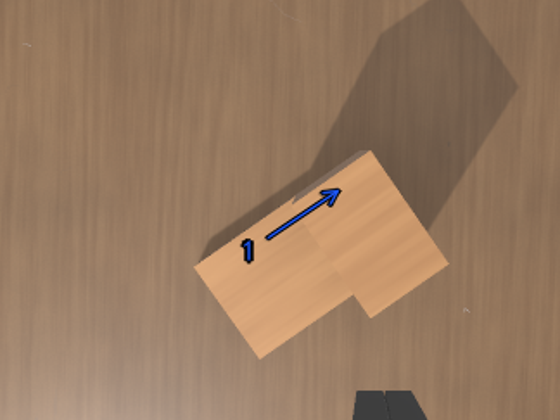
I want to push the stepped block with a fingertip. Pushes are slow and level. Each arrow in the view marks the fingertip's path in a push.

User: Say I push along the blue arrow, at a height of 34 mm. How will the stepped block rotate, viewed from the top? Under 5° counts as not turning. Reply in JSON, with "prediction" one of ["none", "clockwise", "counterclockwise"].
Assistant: {"prediction": "clockwise"}
